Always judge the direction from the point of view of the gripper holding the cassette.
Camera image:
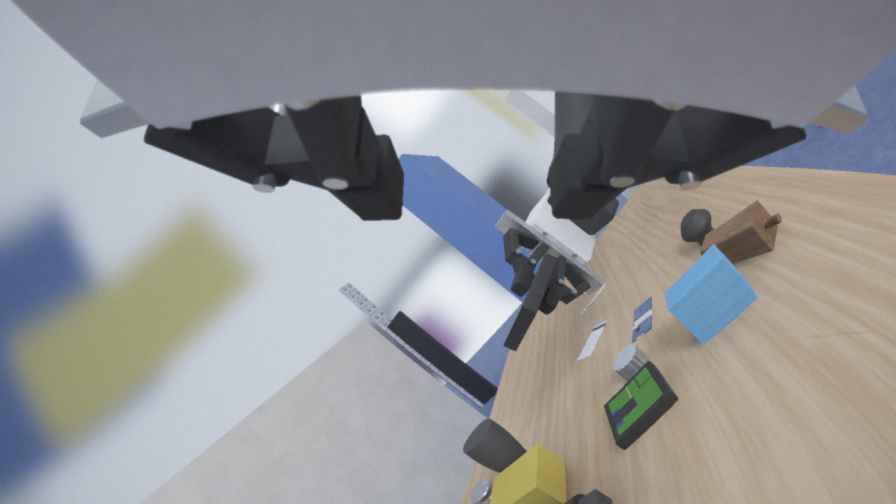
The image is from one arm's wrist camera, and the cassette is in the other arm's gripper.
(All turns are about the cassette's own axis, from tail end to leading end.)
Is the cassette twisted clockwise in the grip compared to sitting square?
Yes

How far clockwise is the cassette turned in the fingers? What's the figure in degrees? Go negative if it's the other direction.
16
